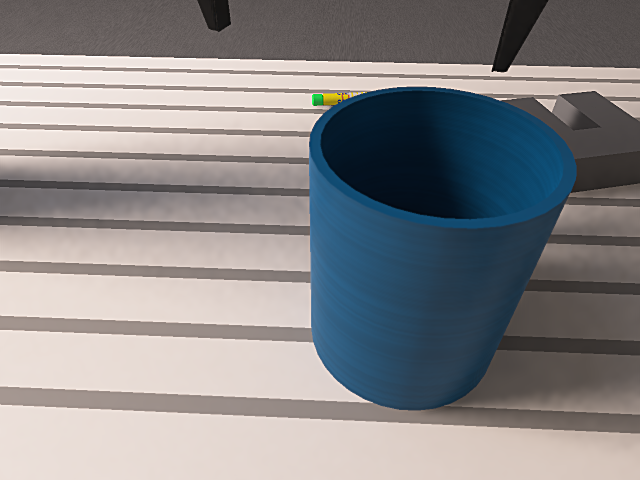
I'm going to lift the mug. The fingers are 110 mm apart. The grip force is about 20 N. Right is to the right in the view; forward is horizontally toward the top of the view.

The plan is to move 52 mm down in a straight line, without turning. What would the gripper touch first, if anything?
The mug
